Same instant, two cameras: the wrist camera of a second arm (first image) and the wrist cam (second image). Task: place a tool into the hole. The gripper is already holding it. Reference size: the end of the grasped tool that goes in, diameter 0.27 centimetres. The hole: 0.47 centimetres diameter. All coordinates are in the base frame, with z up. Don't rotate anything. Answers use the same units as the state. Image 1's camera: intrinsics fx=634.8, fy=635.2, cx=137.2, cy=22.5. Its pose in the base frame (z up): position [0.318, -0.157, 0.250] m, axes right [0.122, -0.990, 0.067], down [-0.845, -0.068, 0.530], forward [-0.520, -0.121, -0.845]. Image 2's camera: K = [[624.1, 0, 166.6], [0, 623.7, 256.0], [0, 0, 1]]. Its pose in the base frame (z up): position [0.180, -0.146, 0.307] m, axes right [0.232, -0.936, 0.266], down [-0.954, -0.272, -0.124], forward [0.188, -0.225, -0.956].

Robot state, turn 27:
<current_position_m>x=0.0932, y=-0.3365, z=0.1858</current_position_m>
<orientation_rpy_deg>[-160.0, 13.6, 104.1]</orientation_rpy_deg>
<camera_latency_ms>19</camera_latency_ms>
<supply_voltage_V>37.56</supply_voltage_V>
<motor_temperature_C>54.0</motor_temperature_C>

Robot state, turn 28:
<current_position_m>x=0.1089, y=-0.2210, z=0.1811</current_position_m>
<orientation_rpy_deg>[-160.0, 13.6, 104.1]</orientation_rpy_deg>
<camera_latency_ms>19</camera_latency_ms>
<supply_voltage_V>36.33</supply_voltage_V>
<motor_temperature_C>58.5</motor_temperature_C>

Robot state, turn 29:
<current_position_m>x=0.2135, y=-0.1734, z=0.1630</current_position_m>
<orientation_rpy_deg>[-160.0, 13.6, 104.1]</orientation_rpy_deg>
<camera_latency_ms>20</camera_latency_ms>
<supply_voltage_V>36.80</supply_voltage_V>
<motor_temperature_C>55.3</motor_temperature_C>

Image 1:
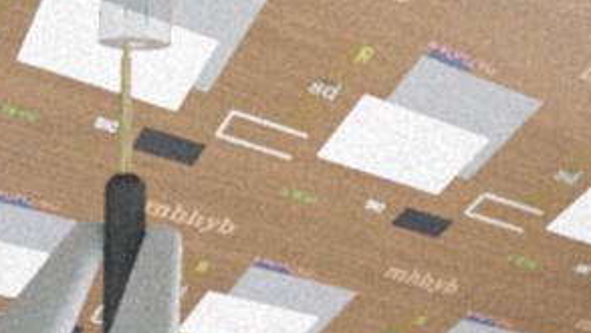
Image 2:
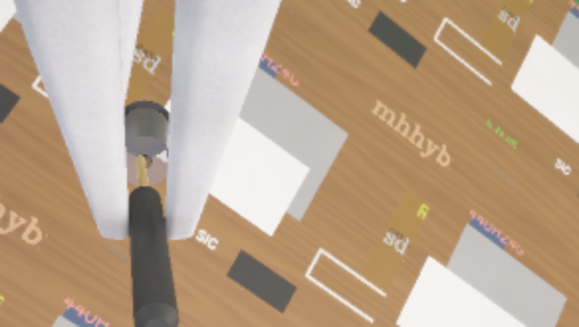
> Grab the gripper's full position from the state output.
x=0.2135, y=-0.1734, z=0.1630
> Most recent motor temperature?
55.3 C
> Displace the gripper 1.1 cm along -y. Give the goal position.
x=0.2135, y=-0.1844, z=0.1630
